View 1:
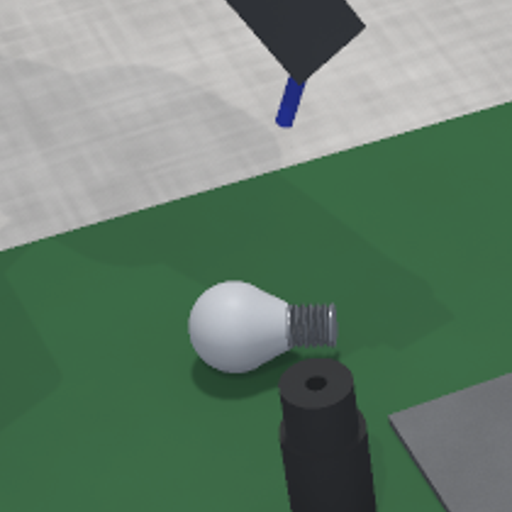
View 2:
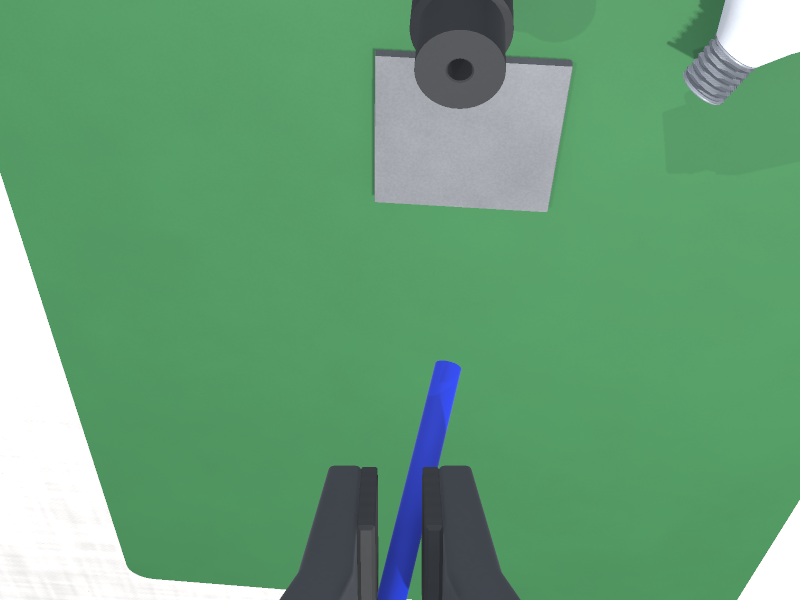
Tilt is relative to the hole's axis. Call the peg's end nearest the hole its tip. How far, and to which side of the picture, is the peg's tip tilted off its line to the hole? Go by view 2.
11° to the right
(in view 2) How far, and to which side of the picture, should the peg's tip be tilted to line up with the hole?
11° to the left
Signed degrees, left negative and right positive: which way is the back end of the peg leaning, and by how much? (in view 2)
-11°
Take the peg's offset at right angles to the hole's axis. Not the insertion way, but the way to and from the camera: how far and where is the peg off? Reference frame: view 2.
1.2 mm too far from the camera
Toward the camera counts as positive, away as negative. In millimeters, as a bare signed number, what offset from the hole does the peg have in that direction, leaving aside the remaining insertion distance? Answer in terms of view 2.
-1.2
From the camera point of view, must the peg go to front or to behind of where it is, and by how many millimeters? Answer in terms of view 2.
To front, 1.2 mm
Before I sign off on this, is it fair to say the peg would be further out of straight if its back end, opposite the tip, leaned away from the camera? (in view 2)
Yes
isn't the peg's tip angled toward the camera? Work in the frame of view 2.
yes
